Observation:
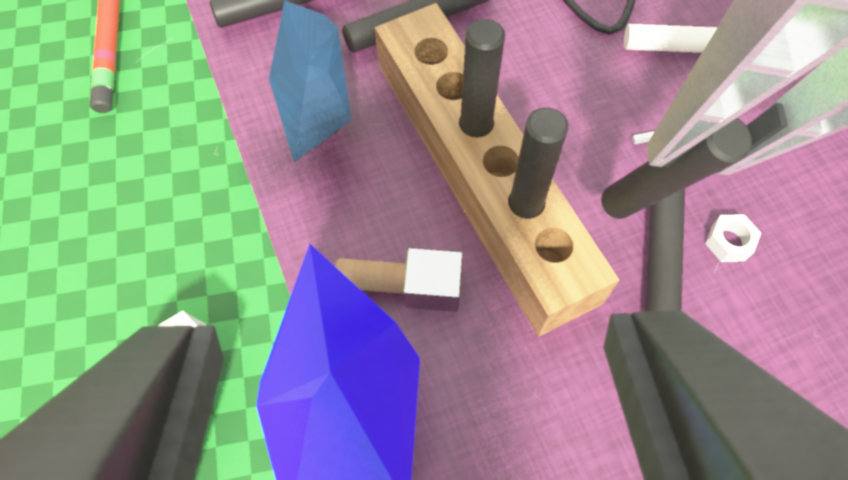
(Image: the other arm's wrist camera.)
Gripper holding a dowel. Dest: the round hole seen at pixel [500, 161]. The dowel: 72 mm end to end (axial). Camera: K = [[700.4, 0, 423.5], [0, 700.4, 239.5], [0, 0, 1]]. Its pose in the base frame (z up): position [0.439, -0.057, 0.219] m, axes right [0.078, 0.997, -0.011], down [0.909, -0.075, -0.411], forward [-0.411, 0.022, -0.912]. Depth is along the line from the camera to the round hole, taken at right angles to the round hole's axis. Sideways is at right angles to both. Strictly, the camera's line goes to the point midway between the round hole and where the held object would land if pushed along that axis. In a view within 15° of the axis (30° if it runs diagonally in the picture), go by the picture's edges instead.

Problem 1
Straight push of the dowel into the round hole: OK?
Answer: No. Swing the dowel's upper end 13° left and 10° away from the camera, pivoting on its tip. Move the dowel 44.5 mm left and 5.8 mm away from the camera. Then push it straight in.

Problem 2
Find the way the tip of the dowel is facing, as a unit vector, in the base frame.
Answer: [-0.25, -0.13, -0.96]

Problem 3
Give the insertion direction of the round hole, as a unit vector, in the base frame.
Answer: [0.00, 0.00, -1.00]

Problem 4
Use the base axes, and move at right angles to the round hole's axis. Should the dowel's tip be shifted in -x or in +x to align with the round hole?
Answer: -x

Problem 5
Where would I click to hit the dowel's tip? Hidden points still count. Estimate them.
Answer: (616, 202)

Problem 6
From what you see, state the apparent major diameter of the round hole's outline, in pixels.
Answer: 37

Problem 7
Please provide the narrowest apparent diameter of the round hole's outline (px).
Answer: 31

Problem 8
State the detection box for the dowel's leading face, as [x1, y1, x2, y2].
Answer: [603, 188, 630, 216]

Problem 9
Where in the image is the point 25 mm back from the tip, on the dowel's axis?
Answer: (648, 184)

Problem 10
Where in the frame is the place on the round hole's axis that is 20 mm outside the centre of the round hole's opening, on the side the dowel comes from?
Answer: (506, 131)

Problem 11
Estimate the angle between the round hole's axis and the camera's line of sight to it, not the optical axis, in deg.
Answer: 31

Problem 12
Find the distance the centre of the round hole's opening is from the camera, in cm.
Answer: 26.7 cm

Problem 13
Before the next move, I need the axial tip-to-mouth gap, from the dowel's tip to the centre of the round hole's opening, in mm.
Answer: 6.5

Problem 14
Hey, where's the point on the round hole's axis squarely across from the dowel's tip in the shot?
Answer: (502, 152)

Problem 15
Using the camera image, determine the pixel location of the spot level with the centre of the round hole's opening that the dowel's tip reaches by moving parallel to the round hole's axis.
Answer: (612, 210)

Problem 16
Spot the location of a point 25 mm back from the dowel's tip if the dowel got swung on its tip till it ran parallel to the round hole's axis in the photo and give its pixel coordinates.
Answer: (635, 166)
